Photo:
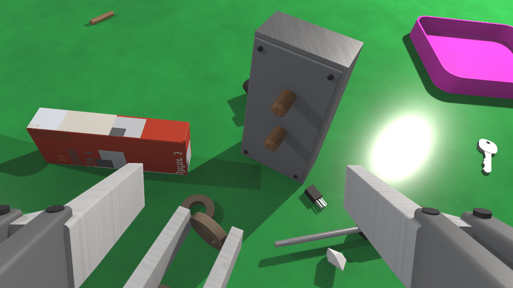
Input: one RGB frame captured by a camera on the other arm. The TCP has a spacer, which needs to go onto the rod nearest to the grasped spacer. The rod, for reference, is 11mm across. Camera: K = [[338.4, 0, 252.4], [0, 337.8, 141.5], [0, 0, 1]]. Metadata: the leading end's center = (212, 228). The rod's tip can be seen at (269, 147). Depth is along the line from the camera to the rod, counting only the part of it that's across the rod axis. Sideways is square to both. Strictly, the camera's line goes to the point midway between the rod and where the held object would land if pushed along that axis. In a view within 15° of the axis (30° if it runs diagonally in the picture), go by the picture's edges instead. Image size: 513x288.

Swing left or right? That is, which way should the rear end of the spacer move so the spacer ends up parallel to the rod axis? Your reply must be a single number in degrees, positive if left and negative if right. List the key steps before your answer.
Leading end at (212, 228)
10 mm back along its center line: (201, 240)
If it were straight, that would be at (203, 241)
The difference has a component of 2.2 px left
At about 1.73 px/mm, that's 2.2 / 1.73 = 1.3 mm
Its rear end leans asin(1.3 / 10) = 7° that way, so its leading end points right
Answer: -7
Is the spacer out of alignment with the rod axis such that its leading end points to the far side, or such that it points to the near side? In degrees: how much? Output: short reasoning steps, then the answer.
Leading end at (212, 228)
10 mm back along its center line: (201, 240)
If it were straight, that would be at (203, 241)
The difference has a component of 0.6 px to the far side
At about 0.59 px/mm, that's 0.6 / 0.59 = 1.0 mm
Its rear end leans asin(1.0 / 10) = 6° that way, so its leading end points to the near side
Answer: 6° to the near side
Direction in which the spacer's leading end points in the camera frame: [0.61, -0.61, 0.51]
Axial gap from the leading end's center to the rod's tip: 75.7 mm
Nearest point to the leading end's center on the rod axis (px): (212, 229)
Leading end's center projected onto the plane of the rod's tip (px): (269, 146)
